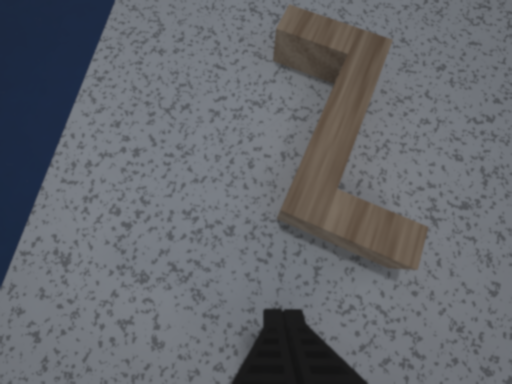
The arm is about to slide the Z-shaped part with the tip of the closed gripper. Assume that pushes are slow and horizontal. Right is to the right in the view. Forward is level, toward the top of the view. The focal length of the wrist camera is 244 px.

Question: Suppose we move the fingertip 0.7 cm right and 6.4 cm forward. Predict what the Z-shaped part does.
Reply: It slides, and turns clockwise by about 5° (seen from above).

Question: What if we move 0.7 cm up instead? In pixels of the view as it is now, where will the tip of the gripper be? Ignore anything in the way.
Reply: (284, 326)

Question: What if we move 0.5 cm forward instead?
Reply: (282, 308)

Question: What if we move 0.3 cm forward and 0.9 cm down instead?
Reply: (279, 310)

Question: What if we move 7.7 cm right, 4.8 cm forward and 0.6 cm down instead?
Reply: (430, 214)
